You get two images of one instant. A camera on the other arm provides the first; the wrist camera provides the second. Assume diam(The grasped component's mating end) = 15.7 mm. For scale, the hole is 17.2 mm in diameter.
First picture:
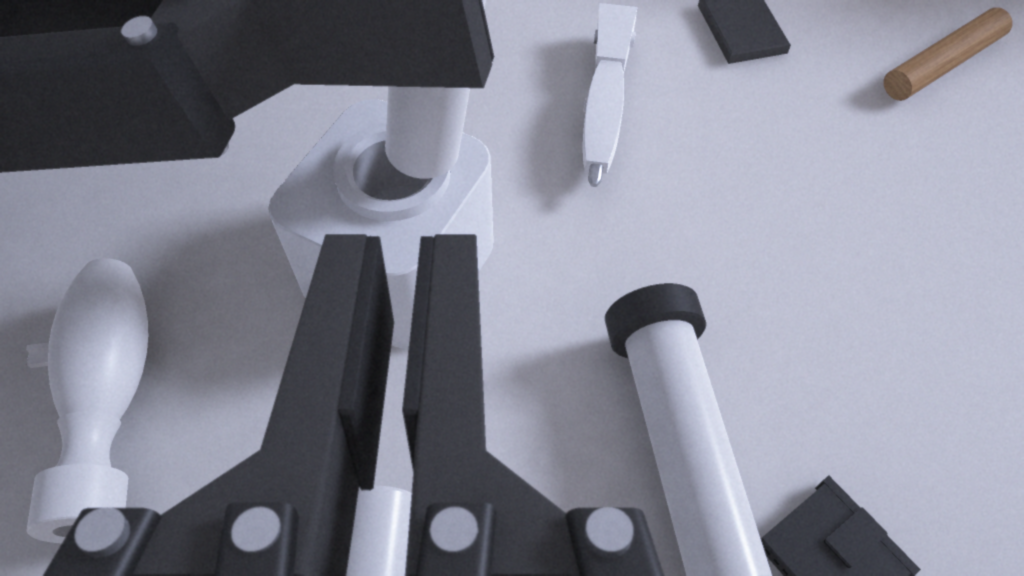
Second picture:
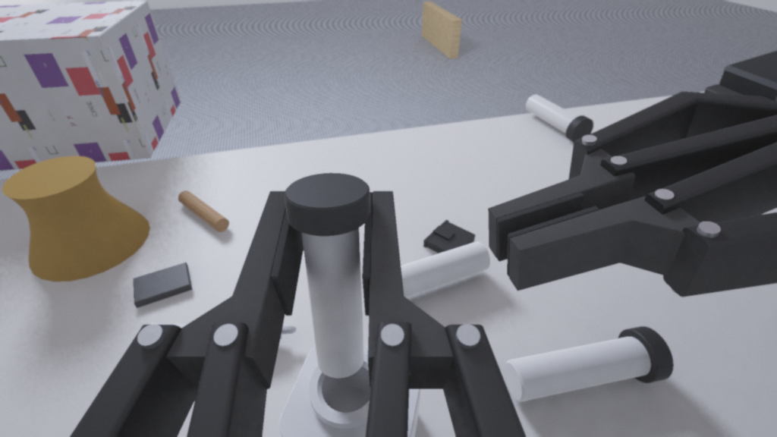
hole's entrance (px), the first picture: (391, 164)
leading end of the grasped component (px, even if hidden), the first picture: (421, 151)
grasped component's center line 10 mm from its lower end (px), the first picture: (425, 120)
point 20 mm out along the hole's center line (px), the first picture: (378, 99)
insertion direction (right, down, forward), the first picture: [0.00, 0.52, 0.85]
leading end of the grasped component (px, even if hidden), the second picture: (340, 360)
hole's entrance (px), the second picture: (347, 384)
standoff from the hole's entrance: 4 mm
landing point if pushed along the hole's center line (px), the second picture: (341, 366)
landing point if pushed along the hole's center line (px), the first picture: (423, 162)
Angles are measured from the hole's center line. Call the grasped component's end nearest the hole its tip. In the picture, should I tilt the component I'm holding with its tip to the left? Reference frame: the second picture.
No
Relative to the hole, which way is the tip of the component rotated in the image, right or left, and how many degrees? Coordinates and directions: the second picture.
Left, 2 degrees
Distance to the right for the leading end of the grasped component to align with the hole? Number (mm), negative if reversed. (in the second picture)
1
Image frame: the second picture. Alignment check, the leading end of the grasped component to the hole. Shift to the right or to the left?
right
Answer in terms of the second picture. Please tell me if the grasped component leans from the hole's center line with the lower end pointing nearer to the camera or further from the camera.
nearer
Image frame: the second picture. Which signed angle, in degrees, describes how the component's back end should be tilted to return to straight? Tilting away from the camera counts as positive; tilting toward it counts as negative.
-10°
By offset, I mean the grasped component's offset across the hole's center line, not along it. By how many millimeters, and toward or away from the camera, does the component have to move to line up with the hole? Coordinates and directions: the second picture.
7 mm toward the camera.
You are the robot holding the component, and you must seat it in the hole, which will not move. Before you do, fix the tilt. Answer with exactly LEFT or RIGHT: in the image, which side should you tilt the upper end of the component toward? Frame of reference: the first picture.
LEFT
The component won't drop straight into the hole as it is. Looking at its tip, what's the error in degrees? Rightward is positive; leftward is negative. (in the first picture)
-9°
